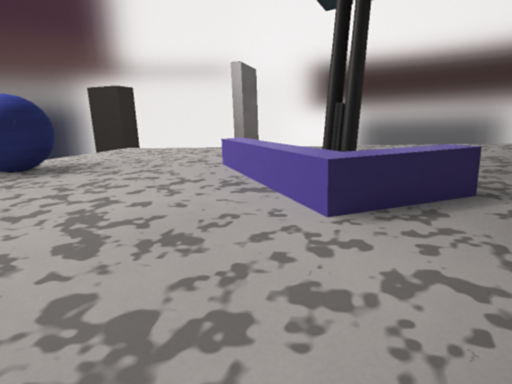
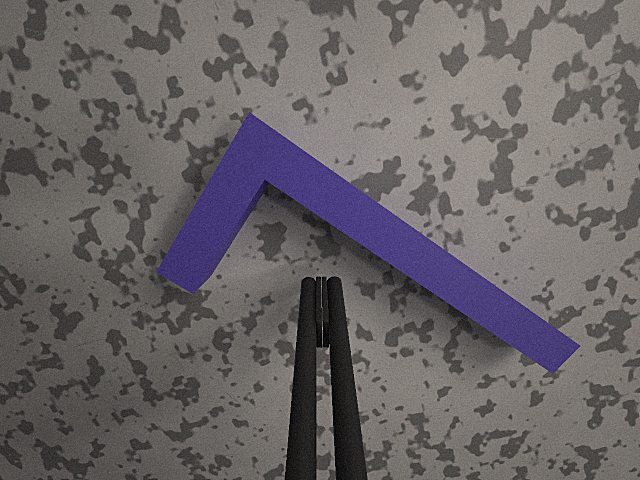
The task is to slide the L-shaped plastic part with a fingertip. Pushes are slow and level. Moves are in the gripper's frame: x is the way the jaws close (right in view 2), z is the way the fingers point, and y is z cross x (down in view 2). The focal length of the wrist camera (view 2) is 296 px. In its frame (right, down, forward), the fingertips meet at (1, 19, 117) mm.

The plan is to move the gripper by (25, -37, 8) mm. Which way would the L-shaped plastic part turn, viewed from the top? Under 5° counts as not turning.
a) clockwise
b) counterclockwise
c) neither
a
